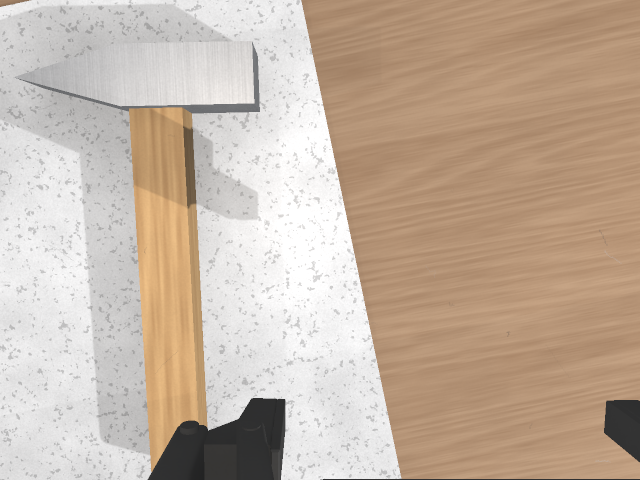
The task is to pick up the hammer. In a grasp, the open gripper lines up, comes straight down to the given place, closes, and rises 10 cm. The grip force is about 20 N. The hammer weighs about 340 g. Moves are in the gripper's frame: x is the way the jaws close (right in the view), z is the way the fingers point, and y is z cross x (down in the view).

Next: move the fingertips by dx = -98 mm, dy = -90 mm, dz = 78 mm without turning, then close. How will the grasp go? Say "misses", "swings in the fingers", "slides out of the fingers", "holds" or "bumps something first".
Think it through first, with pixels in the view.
Open fingertips: [62, 127] and [288, 131]
Their height above the table: 4 mm
Way in: clear.
The fingers overlap it by 13 mm from their tips.
Width at the pads: 21 mm
Once gripped, the pads press on it head-on.
Weight: about 340 g
Center of mass: [166, 103], 10 mm horizontally from the middle of where it's gripped
The pads can hold that.
Answer: holds

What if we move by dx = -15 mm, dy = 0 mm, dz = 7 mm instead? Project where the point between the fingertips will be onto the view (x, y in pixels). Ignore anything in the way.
[392, 405]

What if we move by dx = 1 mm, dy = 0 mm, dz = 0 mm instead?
[450, 415]
